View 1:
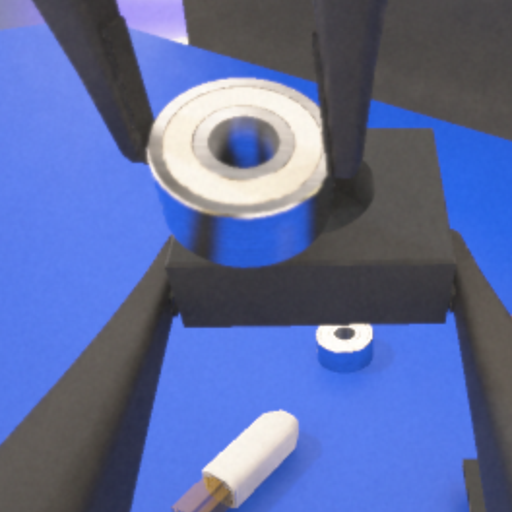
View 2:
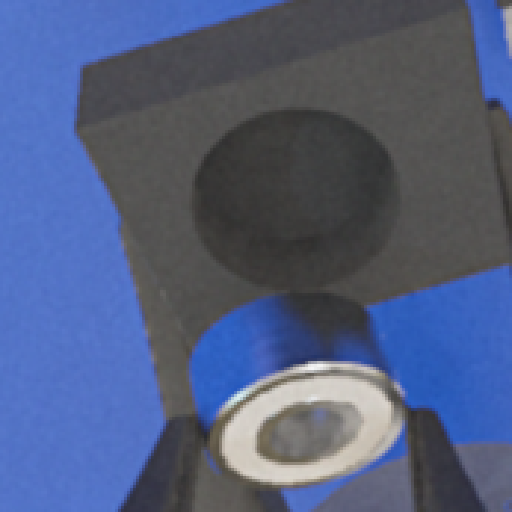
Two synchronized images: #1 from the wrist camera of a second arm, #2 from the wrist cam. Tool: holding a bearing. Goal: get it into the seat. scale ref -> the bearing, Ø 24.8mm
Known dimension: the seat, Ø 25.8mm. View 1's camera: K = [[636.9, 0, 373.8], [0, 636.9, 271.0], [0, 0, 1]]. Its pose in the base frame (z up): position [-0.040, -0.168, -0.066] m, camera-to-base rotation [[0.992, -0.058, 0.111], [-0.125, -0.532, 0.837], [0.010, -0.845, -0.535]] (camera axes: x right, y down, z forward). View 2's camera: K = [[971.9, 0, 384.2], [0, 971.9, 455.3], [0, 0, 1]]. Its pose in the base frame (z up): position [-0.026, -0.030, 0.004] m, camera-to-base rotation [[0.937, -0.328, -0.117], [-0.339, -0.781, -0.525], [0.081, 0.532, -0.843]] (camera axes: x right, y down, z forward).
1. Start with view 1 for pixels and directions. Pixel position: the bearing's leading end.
(248, 196)

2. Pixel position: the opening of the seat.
(302, 184)

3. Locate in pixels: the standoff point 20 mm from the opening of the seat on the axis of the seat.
(295, 83)

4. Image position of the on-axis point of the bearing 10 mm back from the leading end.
(244, 149)

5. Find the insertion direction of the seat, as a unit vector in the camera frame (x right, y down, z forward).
[-0.03, 0.67, 0.75]

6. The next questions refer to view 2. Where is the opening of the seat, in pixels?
(297, 206)

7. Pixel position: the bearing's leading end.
(288, 361)

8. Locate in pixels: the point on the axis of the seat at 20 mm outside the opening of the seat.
(315, 309)

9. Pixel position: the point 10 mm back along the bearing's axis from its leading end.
(305, 422)

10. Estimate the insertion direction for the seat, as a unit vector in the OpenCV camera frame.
[-0.15, -0.73, 0.67]

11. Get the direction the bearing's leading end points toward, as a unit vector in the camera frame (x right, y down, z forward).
[-0.27, -0.80, 0.53]

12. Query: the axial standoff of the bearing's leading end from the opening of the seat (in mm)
10.3 mm

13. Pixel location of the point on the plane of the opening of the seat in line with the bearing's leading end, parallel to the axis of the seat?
(281, 310)

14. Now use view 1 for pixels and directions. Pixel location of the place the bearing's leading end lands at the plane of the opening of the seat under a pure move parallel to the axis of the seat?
(256, 244)

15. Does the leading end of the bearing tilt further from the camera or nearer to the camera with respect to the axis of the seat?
Further

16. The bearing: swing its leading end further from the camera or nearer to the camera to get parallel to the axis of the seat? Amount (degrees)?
Nearer, 10°

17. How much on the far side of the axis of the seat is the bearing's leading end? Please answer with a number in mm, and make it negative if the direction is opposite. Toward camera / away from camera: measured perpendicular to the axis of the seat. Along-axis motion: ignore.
-13.6

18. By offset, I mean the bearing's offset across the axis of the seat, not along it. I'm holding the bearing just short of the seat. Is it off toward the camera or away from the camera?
It's off toward the camera.

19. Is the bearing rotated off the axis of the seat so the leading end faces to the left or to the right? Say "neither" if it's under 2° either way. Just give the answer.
Left

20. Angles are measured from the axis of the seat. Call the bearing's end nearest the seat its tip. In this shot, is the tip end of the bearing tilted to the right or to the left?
It's tilted to the left.
